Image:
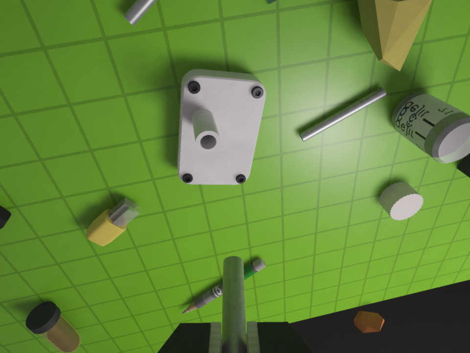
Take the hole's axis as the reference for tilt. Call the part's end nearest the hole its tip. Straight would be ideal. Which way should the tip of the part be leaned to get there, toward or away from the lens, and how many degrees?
Away from the lens, 3°
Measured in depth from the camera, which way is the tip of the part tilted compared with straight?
Toward the camera
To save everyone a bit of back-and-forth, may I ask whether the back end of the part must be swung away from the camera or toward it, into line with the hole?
Toward
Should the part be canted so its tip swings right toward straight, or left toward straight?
Left
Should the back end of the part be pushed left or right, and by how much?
Right, 10°
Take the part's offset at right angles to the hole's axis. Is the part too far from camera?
Yes
